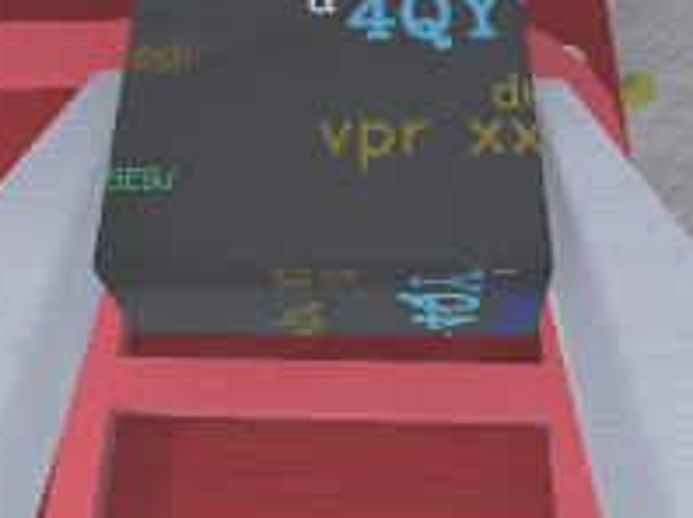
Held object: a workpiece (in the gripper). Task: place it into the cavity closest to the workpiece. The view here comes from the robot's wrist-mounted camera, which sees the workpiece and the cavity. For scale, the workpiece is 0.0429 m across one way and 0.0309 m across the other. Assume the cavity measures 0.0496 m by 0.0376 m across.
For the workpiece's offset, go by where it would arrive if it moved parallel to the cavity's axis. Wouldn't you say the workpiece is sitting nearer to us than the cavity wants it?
Yes

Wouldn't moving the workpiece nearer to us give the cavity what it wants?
No

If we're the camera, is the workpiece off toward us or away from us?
toward us
